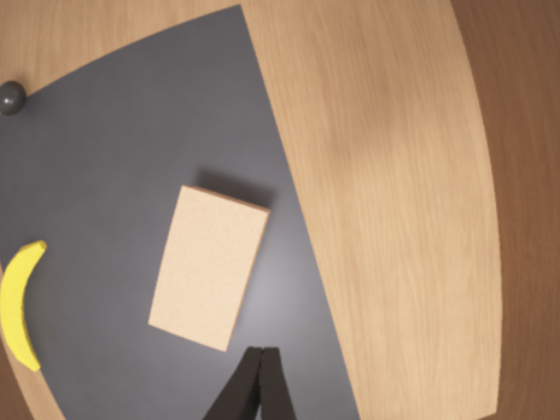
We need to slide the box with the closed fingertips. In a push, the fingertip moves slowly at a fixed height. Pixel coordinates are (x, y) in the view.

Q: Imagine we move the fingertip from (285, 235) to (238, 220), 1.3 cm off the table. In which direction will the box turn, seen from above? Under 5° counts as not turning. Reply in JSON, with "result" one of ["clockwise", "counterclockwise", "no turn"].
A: {"result": "counterclockwise"}
